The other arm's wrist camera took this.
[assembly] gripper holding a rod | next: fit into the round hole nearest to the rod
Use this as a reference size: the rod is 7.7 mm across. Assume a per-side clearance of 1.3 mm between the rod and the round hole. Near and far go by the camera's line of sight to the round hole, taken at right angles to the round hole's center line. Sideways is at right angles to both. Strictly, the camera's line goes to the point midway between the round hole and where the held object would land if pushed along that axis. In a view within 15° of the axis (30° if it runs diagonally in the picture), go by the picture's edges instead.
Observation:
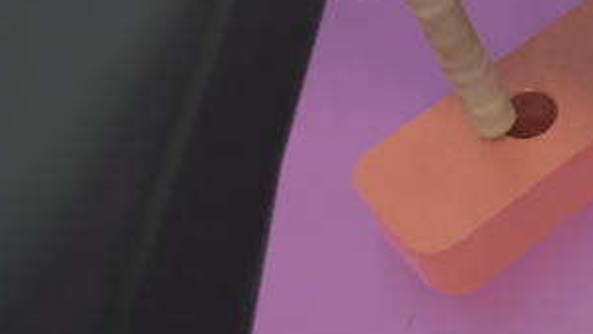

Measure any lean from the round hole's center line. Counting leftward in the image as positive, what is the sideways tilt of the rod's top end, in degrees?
3°
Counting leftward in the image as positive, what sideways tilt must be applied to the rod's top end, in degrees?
-3°
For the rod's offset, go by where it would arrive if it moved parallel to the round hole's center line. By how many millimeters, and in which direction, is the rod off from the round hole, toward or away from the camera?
0.9 mm toward the camera
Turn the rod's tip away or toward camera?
away
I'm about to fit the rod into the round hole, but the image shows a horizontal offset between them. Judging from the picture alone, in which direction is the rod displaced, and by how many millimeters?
Left, 5.6 mm.
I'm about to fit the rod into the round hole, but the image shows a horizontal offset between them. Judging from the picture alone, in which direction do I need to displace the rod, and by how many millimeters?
Right, 5.6 mm.
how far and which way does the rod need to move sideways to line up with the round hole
5.6 mm right
